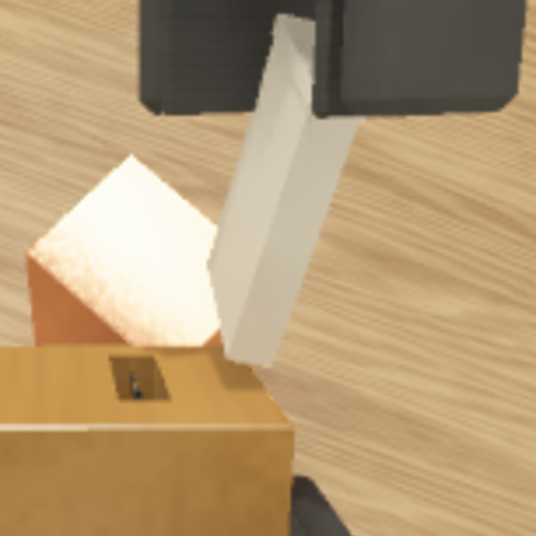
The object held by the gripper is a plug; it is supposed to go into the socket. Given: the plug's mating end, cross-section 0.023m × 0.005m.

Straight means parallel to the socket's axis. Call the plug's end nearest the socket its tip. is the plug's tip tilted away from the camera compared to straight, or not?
yes
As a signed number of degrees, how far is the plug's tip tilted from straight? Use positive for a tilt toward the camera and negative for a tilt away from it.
-16.0°
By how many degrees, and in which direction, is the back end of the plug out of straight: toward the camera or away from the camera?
16.0°, toward the camera
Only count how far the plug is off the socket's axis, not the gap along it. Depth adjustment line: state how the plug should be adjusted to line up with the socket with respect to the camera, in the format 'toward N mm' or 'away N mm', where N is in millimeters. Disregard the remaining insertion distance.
toward 4.4 mm
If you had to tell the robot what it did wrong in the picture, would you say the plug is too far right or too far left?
I'd say it's too far right.
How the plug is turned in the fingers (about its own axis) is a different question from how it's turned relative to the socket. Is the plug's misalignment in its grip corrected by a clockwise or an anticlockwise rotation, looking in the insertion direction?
Anticlockwise
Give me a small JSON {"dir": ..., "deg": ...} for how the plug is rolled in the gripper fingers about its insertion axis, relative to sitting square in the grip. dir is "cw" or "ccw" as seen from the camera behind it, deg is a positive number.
{"dir": "cw", "deg": 28.9}
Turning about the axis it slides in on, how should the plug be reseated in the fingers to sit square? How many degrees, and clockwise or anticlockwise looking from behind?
28.9 degrees anticlockwise
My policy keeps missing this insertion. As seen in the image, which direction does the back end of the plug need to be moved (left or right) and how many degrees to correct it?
Left, 13.6 degrees
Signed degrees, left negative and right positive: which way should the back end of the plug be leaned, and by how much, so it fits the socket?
-13.6°
